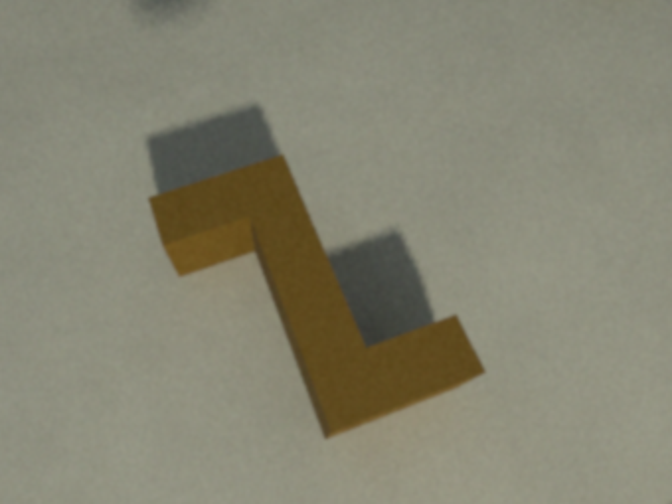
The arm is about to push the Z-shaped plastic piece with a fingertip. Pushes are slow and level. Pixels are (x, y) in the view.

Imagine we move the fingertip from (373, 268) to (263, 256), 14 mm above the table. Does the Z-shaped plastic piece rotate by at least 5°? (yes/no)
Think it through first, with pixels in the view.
In the view, it goes mostly left.
The center of mass is at (303, 293).
The push's line passes above the center of mass.
Pushing left, above the center of mass, turns it counterclockwise.
Answer: yes
